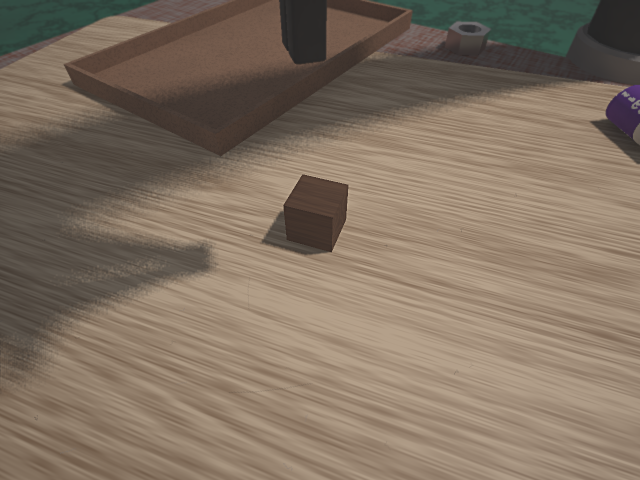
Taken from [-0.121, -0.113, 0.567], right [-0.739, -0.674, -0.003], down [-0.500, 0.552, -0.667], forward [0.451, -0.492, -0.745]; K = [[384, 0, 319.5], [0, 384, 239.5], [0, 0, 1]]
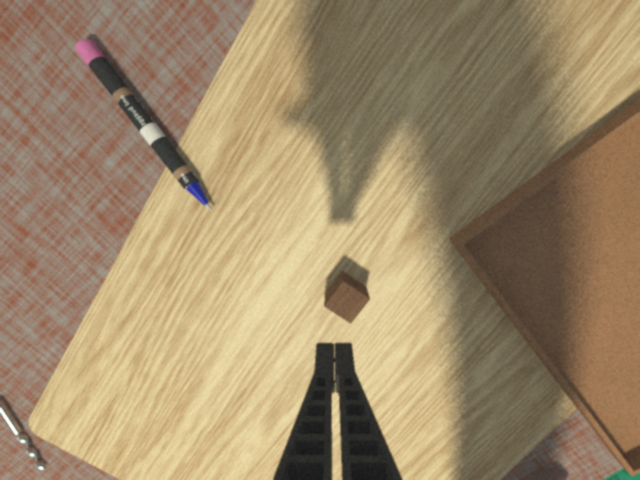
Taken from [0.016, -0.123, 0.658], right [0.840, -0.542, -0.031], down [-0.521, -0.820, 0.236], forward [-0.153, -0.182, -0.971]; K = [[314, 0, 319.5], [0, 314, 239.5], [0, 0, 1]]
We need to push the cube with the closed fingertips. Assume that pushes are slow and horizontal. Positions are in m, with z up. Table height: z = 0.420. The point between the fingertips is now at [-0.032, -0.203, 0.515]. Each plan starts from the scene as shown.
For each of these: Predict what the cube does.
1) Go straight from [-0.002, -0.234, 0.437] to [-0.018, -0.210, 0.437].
It slides, and turns counterclockwise by about 55° (seen from above).
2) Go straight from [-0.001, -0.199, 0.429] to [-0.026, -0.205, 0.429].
It slides, and turns counterclockwise by about 40° (seen from above).
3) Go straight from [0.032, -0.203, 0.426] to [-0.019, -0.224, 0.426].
It slides, and turns clockwise by about 45° (seen from above).
